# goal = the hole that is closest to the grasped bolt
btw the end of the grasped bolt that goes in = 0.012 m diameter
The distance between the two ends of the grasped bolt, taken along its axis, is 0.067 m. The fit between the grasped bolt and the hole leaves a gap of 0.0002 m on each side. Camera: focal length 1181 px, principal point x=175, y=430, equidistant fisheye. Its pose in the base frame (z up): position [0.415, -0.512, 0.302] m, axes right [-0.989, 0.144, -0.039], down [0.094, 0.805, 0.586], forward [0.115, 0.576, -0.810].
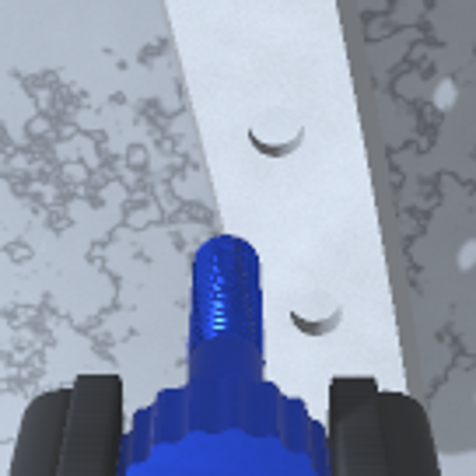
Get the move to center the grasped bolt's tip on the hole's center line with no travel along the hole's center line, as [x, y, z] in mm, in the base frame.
[-10.9, 2.5, 0.0]

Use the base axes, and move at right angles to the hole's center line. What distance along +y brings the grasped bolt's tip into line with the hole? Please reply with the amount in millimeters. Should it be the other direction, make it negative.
2.5

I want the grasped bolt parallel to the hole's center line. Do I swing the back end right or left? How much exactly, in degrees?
0 degrees

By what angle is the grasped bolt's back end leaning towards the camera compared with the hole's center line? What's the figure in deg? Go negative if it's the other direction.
-1

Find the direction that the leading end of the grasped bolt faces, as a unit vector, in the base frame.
[0.00, -0.02, -1.00]

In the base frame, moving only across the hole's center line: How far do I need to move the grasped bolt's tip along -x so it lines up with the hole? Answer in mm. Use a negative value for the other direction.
10.9

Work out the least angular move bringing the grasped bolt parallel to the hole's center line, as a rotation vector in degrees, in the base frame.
[1, 0, 0]

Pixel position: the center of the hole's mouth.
x=276, y=131

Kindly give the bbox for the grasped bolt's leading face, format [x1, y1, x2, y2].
[193, 234, 259, 291]

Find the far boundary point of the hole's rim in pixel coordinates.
x=277, y=156

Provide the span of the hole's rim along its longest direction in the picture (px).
56 px

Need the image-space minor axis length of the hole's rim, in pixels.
51 px

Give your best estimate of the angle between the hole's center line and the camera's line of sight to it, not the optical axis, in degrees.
21 degrees

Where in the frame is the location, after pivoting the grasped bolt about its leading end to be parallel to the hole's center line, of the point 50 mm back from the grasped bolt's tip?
x=225, y=432

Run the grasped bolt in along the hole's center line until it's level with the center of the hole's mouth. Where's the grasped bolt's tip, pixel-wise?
x=226, y=126
